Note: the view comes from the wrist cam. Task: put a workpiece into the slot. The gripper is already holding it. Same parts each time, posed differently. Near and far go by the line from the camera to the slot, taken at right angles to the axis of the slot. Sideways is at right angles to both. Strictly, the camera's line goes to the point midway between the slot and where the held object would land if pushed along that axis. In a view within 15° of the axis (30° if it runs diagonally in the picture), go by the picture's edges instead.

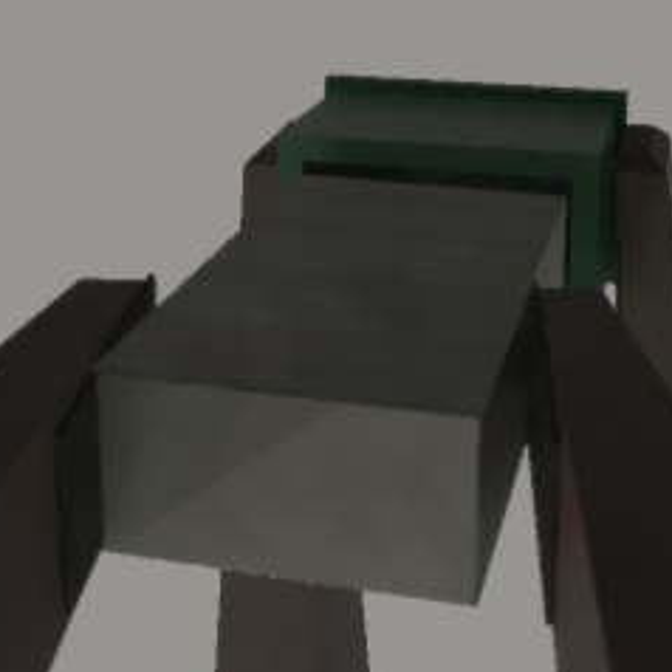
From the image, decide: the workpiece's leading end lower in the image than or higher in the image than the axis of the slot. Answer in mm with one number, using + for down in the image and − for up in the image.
0.2
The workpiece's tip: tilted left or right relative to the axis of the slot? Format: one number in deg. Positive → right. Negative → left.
1
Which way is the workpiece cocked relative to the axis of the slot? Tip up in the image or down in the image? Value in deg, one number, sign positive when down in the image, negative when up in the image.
-2
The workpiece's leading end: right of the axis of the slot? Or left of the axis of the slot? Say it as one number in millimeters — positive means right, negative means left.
0.2
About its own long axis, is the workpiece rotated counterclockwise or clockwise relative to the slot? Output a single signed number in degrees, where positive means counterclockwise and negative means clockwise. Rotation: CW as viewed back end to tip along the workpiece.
0
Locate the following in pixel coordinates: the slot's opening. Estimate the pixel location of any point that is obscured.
x=434, y=239

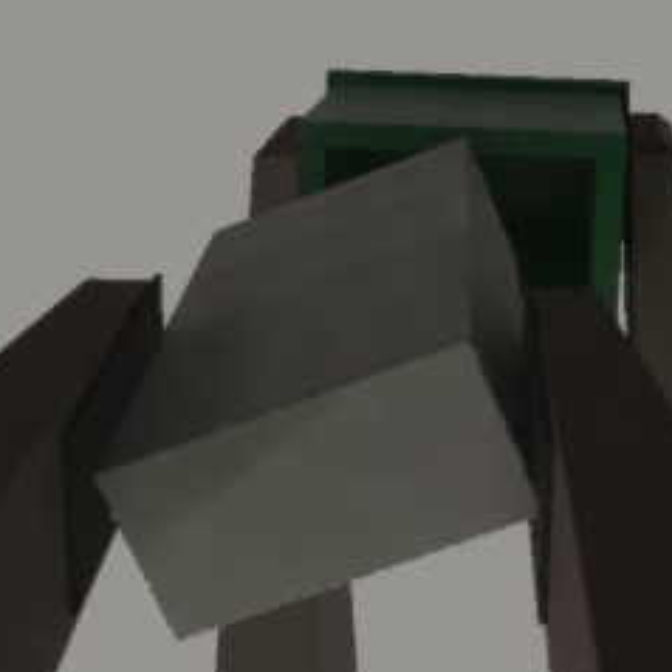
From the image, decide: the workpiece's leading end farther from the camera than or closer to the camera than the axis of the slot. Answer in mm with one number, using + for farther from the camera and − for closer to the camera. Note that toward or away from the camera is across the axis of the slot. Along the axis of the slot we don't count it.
5.1
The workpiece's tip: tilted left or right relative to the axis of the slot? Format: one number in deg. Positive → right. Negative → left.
-6
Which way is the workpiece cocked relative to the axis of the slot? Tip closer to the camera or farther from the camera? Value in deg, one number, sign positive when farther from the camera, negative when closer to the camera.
-2
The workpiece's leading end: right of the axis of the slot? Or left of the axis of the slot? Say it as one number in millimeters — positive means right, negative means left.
-8.5
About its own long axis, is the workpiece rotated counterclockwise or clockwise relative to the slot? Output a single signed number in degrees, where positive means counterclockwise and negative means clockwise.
23
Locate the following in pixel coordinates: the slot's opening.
x=458, y=223

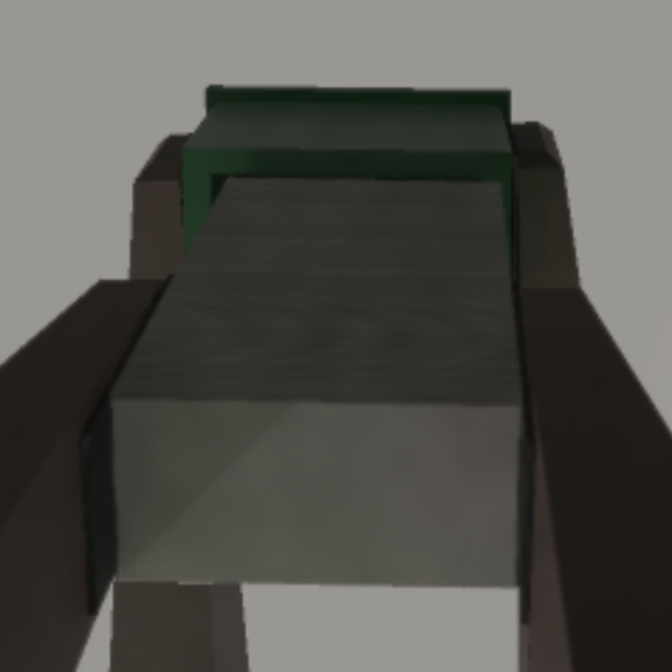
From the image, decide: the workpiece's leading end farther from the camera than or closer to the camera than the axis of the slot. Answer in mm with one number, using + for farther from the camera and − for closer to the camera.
-1.4
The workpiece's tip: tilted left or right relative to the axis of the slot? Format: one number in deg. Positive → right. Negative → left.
1
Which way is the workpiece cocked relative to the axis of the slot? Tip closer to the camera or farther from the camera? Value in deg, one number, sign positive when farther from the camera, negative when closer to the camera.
-3
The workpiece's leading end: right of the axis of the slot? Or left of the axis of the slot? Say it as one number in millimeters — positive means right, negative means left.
1.9
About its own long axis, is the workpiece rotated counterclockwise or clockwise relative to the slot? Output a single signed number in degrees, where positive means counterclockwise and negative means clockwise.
0
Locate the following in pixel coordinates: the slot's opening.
x=347, y=245

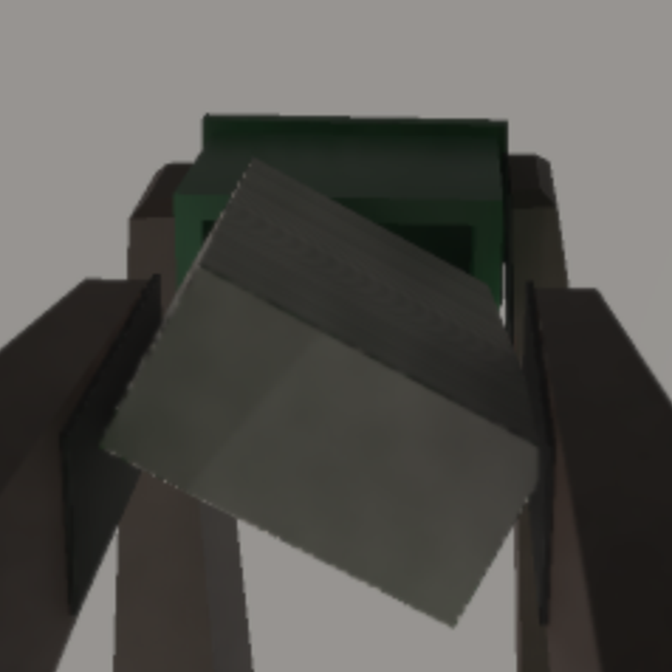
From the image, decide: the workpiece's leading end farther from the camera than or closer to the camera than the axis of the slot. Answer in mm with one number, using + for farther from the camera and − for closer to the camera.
-2.3
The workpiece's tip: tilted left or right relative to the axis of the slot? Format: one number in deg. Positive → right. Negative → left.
-2
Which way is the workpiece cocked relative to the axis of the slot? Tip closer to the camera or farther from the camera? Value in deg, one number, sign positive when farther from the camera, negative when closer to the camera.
10
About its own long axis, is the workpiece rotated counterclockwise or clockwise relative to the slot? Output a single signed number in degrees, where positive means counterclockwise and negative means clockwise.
-29
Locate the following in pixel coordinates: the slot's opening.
x=338, y=289

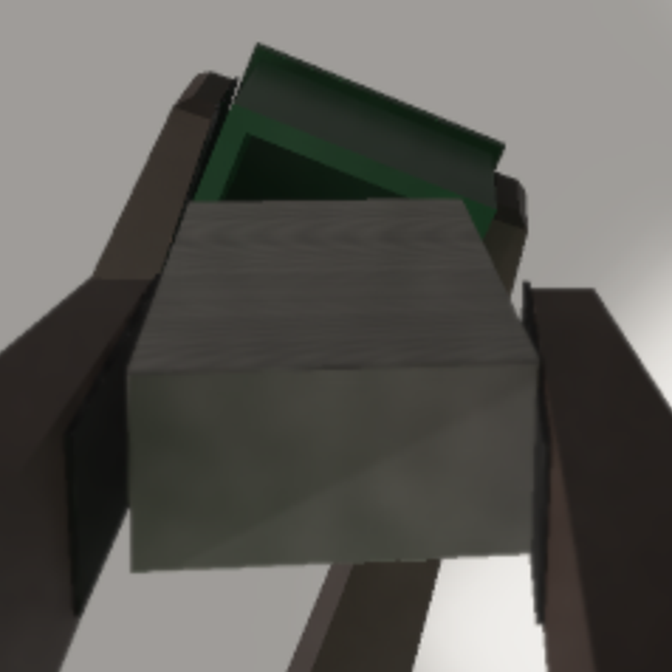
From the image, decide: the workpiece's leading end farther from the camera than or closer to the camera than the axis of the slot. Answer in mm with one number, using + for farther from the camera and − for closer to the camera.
-5.6
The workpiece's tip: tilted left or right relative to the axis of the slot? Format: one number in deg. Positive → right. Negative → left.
-5
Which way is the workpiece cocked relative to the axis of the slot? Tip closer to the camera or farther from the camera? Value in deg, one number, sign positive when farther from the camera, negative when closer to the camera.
7
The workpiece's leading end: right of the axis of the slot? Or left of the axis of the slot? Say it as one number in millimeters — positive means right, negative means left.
0.2
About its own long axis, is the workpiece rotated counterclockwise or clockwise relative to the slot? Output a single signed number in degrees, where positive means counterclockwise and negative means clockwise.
22
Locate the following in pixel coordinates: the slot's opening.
x=333, y=231

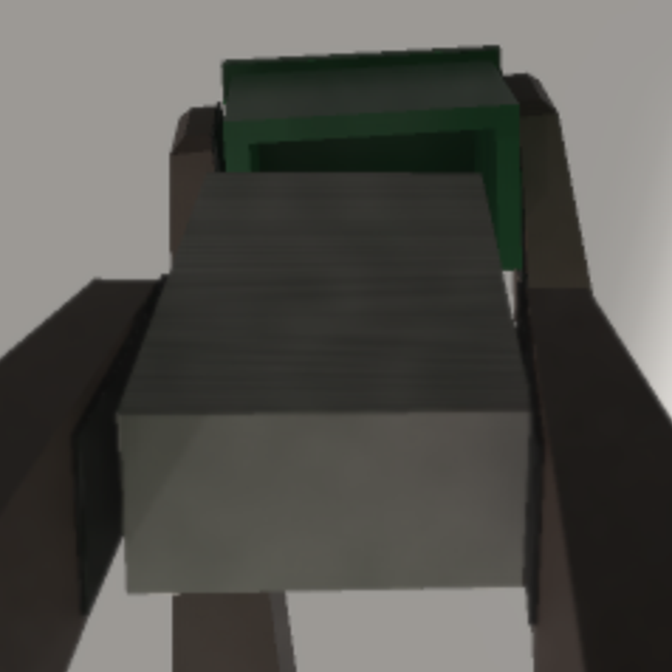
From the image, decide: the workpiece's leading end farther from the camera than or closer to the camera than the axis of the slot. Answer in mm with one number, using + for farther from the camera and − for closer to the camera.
-2.8
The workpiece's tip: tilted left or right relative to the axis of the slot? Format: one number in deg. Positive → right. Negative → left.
4
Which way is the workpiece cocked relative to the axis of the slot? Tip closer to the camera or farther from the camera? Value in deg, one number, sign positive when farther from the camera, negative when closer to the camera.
-2
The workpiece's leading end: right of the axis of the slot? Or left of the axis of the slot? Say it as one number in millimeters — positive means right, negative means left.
-4.3
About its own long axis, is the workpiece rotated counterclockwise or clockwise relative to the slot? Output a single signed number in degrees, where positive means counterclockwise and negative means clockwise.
-3
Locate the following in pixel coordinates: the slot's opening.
x=376, y=197

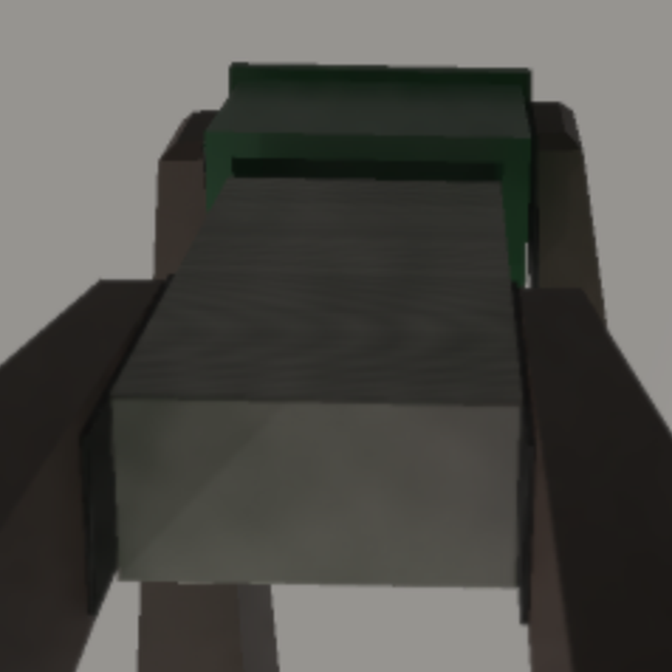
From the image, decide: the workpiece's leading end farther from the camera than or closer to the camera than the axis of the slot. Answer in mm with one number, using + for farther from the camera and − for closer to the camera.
0.0
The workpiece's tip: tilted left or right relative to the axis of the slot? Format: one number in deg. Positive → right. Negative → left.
0
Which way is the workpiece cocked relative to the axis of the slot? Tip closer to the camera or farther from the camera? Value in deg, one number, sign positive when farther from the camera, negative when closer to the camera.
0
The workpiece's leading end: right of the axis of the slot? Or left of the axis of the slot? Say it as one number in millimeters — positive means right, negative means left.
0.0
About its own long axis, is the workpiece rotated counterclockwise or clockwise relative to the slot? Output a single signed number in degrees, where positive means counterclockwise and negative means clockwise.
0
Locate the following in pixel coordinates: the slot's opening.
x=367, y=227

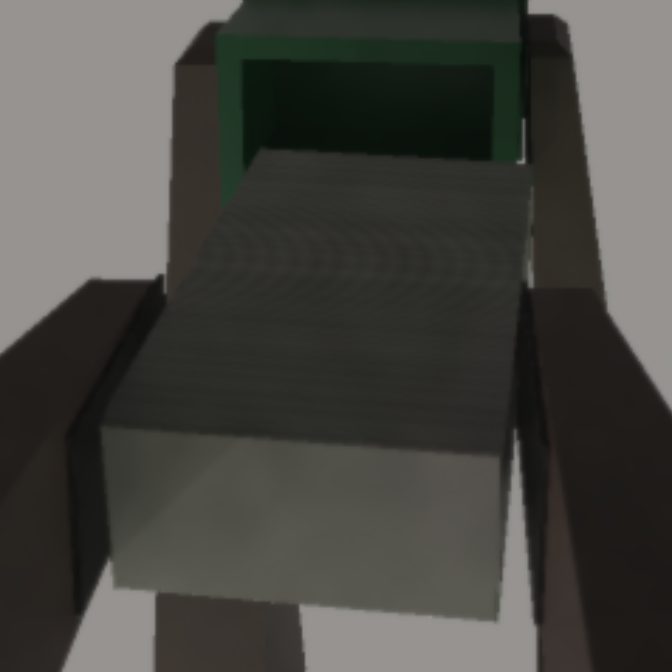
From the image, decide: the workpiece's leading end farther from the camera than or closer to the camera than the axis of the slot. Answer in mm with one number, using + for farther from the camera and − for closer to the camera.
3.3
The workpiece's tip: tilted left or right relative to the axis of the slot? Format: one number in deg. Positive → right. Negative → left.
3
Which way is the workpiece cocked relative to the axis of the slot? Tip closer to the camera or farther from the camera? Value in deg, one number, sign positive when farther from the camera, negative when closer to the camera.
-6
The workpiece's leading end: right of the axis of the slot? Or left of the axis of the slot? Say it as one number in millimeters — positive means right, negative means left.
5.8
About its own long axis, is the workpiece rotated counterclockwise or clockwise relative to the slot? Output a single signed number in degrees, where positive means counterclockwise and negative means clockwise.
0
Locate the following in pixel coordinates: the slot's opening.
x=367, y=126
